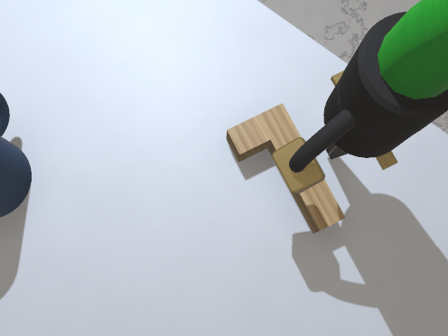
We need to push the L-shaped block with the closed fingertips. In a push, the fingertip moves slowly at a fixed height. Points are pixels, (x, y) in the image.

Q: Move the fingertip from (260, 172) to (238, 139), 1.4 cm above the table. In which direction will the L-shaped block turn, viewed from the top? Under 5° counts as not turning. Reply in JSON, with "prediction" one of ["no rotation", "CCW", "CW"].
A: {"prediction": "CW"}
